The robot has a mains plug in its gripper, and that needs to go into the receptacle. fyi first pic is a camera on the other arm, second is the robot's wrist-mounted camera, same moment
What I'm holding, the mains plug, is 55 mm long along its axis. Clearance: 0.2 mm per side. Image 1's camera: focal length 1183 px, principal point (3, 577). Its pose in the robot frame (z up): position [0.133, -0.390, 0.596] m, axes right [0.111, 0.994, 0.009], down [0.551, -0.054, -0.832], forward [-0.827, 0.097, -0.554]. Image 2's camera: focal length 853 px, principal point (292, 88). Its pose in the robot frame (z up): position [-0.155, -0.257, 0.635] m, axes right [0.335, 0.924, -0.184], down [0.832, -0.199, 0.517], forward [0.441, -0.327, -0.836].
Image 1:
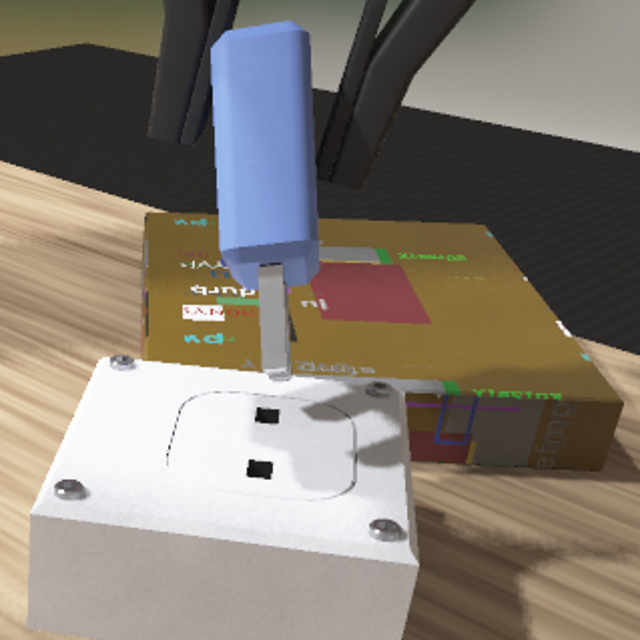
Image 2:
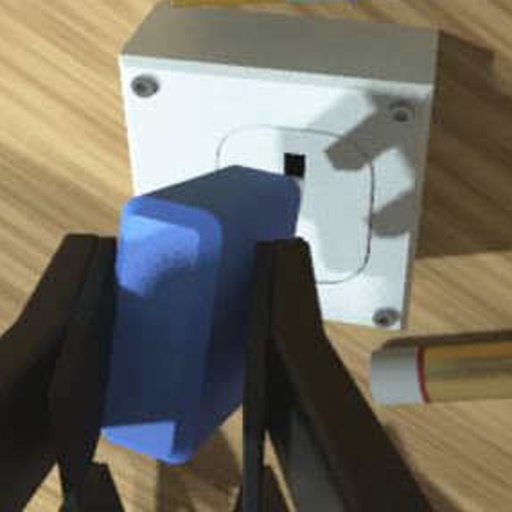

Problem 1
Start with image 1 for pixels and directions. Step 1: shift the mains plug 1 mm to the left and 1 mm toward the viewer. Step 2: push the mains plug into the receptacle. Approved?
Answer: No. Swing the mains plug's tail end 11° to the right and 27° toward the viewer, pivoting on its tip. Then make that move, and guide it straight in.
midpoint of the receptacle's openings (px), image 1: (263, 441)
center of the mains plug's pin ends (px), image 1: (278, 377)
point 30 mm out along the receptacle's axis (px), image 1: (286, 282)
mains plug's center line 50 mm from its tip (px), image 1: (265, 86)
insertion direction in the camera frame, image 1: [-0.01, 0.83, 0.55]
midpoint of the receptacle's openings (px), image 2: (294, 208)
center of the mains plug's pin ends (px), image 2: (286, 246)
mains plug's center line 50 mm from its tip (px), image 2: (166, 324)
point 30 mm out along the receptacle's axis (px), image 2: (264, 312)
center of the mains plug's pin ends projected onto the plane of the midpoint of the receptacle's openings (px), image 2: (298, 206)
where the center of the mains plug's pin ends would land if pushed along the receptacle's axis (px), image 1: (268, 440)
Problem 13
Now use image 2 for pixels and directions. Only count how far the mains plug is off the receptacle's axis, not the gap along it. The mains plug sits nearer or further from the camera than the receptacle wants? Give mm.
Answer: Nearer, 1 mm.
